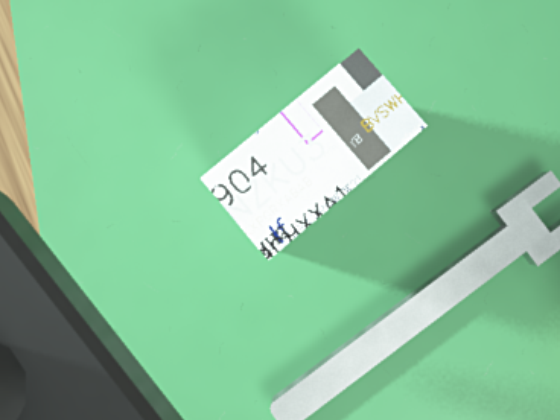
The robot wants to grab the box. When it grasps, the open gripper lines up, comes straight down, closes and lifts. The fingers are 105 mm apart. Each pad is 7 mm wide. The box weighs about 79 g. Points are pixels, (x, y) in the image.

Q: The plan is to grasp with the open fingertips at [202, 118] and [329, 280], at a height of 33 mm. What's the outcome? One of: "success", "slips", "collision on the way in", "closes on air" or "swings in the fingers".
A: success
